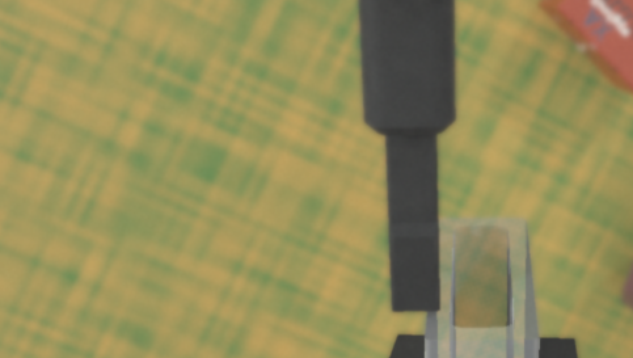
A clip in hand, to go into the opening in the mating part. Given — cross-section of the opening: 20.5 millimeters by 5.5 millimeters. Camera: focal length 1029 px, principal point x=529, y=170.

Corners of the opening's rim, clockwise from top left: x=454, y=225, x=508, y=225, x=514, y=327, x=449, y=327
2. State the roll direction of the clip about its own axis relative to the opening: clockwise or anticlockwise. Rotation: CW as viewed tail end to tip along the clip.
Anticlockwise
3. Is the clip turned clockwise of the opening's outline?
No.
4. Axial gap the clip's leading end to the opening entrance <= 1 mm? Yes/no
Yes
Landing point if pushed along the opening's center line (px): x=417, y=272
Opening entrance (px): x=481, y=271
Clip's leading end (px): x=417, y=266
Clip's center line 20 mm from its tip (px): x=411, y=56
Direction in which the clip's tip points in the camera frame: [-0.02, 0.93, 0.37]
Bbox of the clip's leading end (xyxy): [390, 226, 440, 312]
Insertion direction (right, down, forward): [-0.02, 0.93, 0.37]
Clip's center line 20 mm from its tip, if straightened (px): x=411, y=56
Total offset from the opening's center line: 6 mm
